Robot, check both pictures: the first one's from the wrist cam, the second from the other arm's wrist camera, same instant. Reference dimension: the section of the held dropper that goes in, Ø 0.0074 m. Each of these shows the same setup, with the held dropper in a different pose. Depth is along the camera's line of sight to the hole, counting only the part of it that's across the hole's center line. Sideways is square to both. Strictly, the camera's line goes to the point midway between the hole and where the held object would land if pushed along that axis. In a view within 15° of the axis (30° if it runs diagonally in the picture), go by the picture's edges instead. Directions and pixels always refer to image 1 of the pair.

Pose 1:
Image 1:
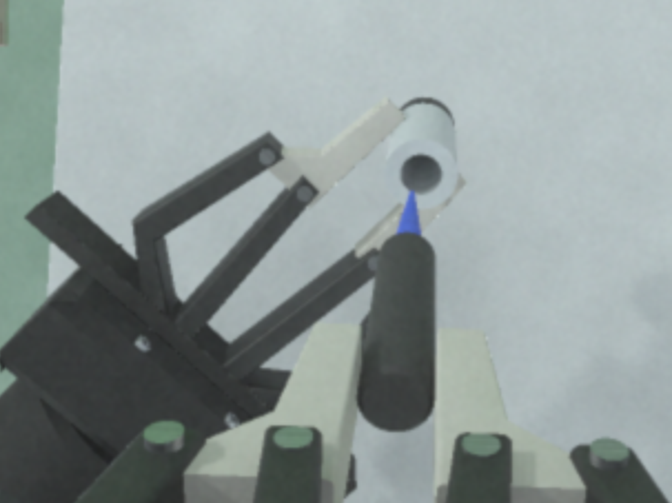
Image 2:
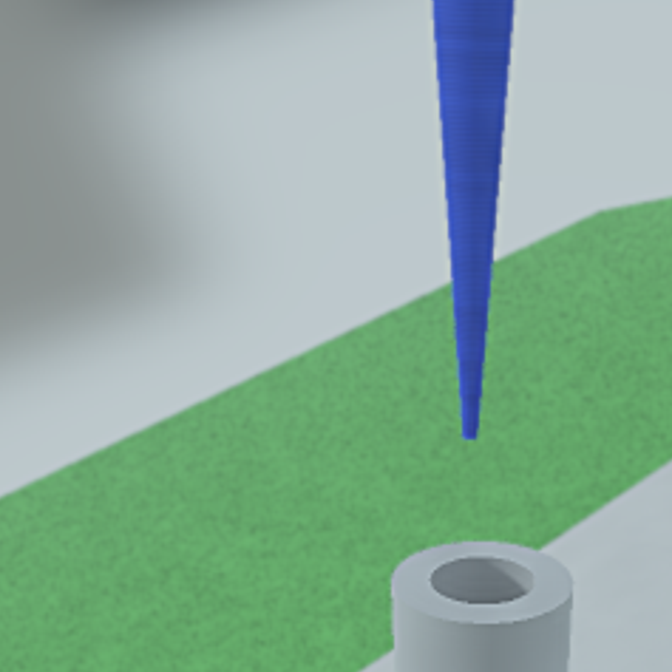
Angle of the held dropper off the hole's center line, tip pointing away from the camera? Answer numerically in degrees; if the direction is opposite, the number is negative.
0
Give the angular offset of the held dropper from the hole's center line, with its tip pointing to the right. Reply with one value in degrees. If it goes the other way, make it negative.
0
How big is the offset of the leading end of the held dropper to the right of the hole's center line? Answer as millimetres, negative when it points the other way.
-1.9
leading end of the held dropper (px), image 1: (412, 193)
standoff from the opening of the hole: 16.4 mm

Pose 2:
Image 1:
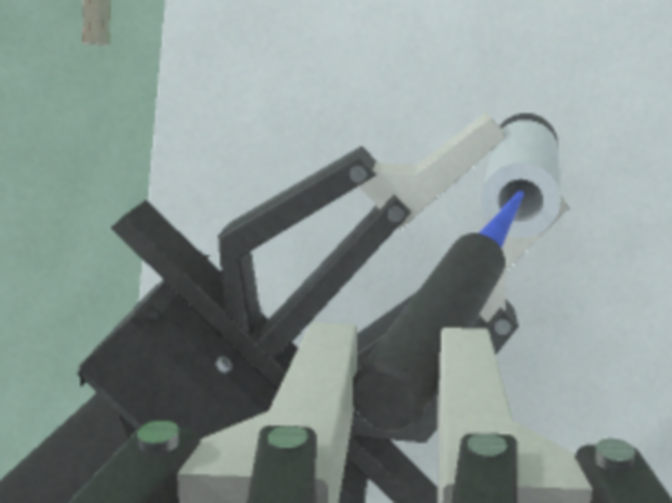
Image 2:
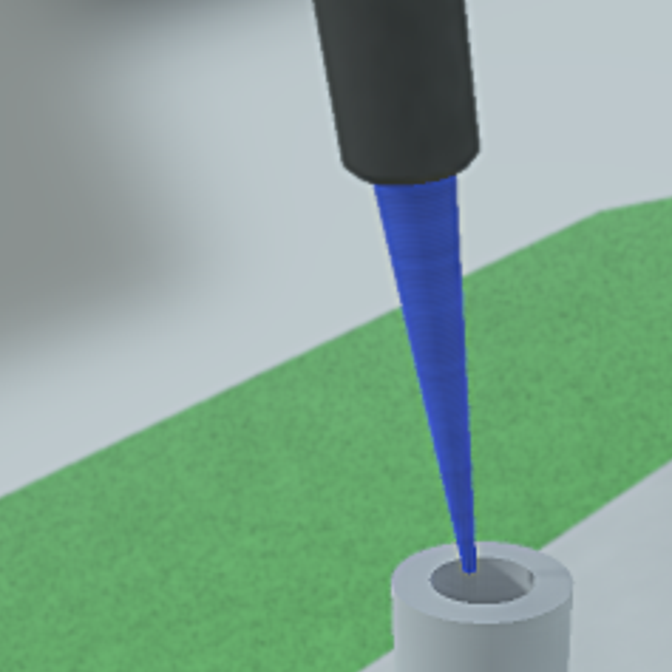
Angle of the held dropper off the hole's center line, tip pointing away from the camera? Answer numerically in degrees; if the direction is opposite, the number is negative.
-1
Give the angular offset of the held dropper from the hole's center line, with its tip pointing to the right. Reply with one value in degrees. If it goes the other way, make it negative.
+10
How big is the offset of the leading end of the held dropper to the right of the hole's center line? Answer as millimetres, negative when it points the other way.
-0.2
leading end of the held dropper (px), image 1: (520, 194)
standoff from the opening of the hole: 0.6 mm

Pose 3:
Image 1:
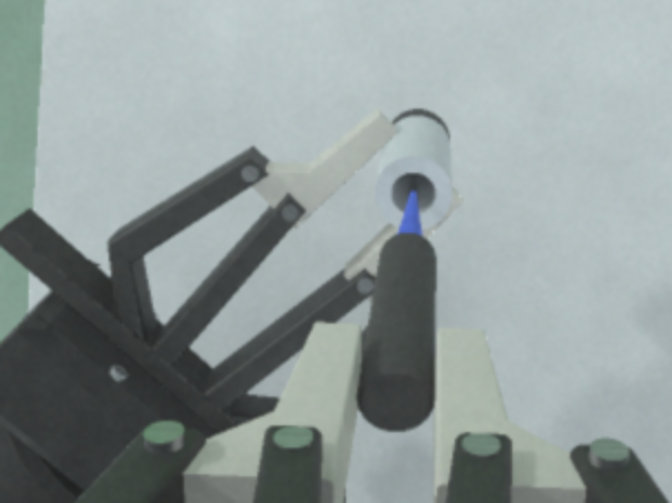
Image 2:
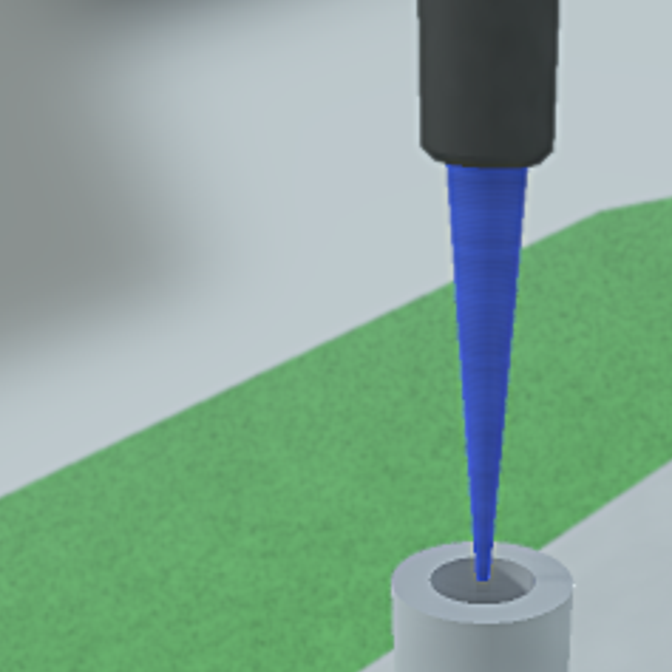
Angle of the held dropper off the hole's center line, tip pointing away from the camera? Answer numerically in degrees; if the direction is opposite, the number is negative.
0
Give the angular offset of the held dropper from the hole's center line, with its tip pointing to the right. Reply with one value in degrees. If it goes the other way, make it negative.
0
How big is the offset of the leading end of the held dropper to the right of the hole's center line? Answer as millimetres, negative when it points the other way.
0.0
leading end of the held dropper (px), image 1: (413, 194)
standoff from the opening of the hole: 0.2 mm

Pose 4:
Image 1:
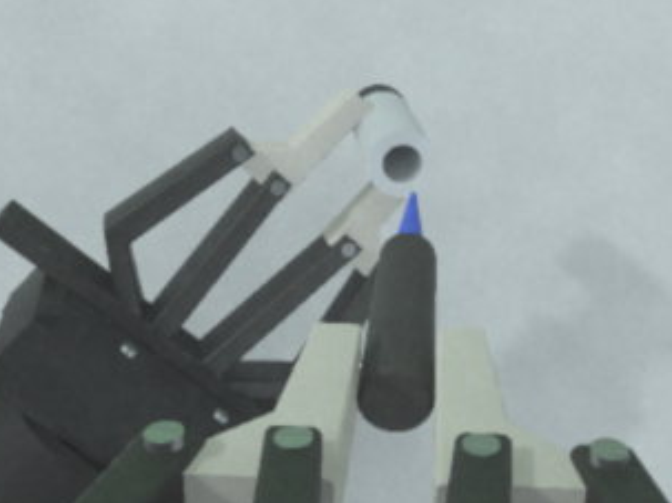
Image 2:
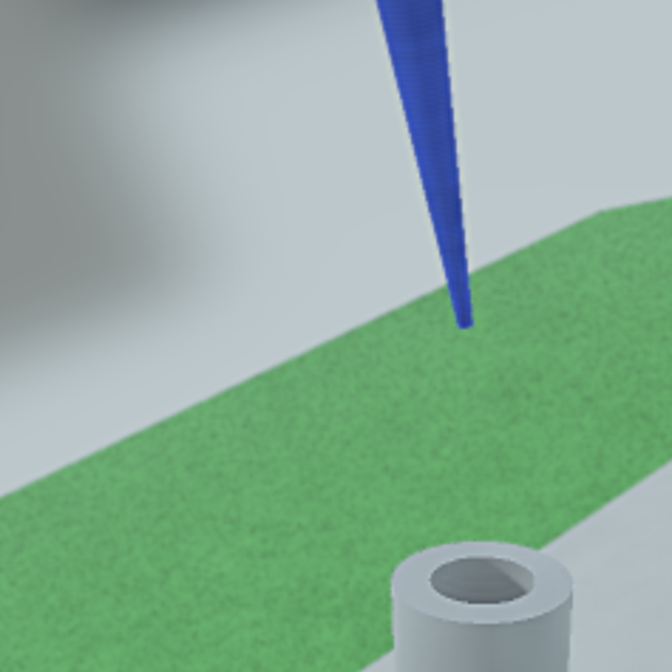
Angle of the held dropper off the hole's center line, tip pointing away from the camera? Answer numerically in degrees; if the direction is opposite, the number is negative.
+7
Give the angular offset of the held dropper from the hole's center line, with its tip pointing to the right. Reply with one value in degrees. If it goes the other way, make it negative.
+9
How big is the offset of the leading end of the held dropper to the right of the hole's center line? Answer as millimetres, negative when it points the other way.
-0.7
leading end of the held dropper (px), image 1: (413, 194)
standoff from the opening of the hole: 26.9 mm

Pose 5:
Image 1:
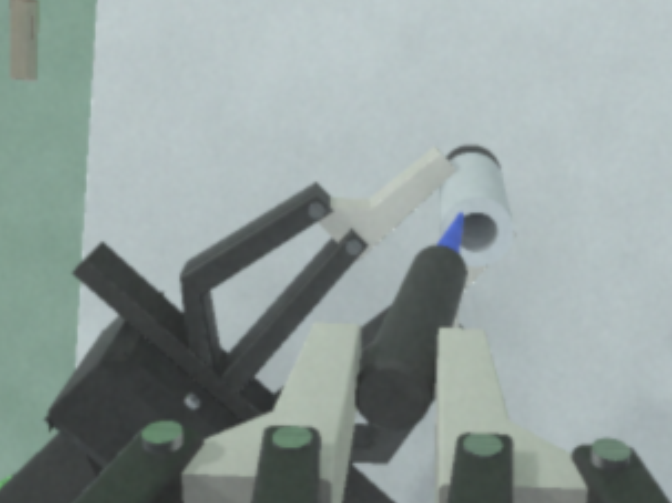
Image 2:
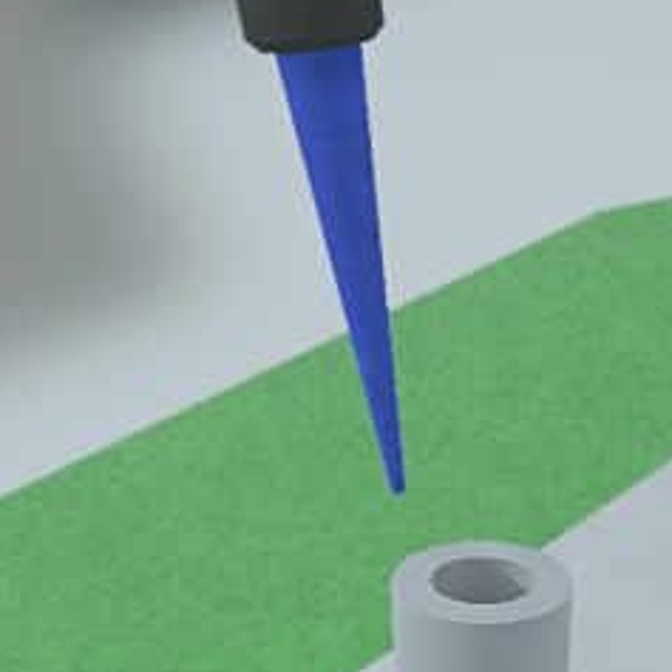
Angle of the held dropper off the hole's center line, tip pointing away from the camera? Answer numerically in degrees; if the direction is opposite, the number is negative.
+4
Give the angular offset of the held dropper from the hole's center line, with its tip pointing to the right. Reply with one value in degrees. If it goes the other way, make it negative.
+7
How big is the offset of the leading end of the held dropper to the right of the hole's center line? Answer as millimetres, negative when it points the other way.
-3.6
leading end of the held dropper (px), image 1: (461, 214)
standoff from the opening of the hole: 8.9 mm
